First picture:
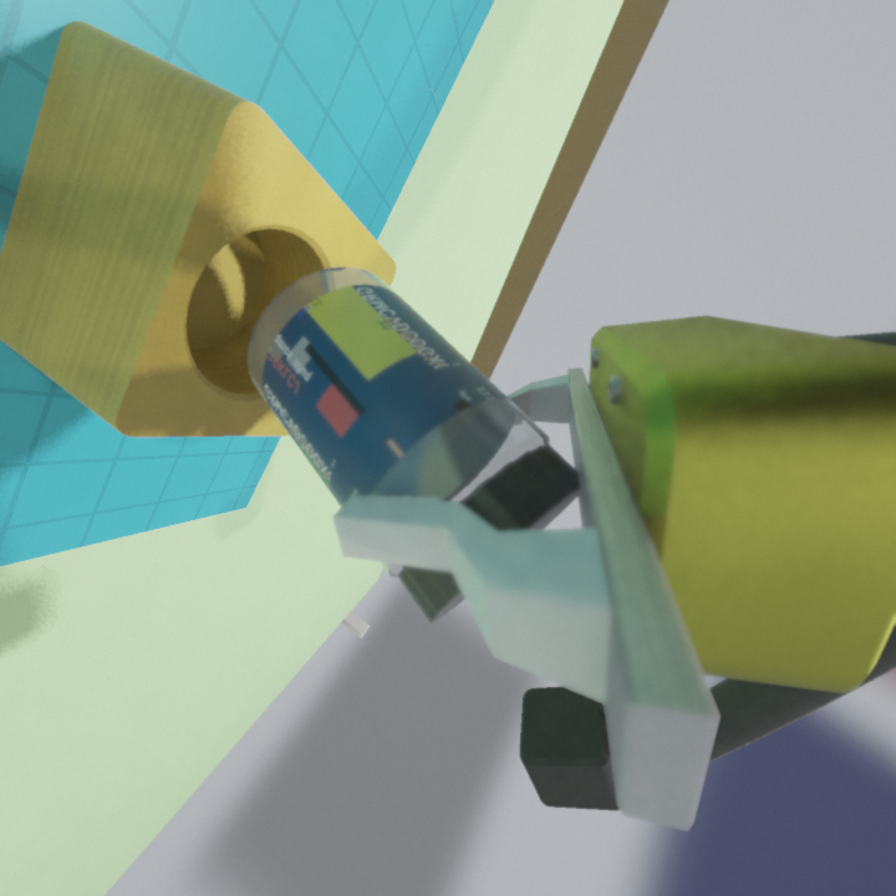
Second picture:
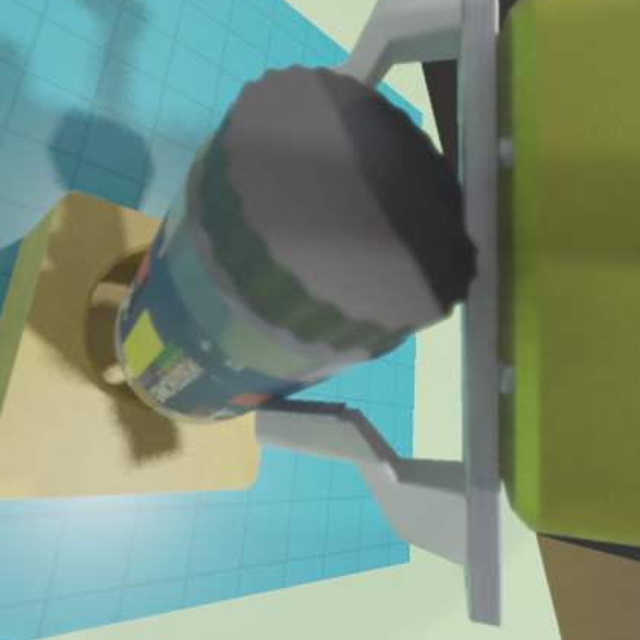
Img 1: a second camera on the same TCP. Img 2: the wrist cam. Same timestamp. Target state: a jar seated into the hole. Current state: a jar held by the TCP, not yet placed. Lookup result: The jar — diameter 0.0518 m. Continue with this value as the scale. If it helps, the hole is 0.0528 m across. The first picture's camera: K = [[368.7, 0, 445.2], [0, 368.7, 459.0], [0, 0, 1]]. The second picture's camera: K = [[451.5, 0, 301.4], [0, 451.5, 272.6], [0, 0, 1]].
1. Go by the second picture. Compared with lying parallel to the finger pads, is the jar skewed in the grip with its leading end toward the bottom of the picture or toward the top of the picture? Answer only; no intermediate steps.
Down

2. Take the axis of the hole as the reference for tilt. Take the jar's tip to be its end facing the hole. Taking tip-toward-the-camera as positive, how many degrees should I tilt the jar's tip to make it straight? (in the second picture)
9 degrees

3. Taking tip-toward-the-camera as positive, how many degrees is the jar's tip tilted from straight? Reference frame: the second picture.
-9 degrees

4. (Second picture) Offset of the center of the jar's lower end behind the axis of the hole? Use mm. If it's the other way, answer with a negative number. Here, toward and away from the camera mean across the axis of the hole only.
+1.4

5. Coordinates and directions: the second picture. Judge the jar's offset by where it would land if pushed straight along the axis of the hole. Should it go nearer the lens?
Yes

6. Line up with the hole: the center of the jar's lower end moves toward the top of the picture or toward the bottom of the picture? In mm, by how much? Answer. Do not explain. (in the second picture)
Up, 5.7 mm

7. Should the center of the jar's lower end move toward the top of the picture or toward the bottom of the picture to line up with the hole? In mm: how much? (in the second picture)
Up, 5.7 mm

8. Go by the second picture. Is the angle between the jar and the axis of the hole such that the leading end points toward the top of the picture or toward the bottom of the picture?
Down
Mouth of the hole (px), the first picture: [273, 323]
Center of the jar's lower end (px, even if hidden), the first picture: [329, 344]
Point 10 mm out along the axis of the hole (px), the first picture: [297, 337]
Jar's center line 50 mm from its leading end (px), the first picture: [424, 453]
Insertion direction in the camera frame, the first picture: [-0.83, -0.53, 0.18]
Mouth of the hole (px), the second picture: [172, 324]
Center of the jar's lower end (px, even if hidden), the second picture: [203, 338]
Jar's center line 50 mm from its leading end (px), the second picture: [275, 271]
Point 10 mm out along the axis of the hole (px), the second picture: [186, 321]
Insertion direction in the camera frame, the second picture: [-0.65, 0.15, 0.74]
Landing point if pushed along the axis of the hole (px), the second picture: [177, 340]
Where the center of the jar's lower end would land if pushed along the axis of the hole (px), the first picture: [288, 319]

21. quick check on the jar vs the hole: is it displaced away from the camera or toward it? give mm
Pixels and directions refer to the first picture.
away from the camera, 4.7 mm

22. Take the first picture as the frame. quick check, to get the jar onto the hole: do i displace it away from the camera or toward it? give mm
toward the camera, 4.7 mm
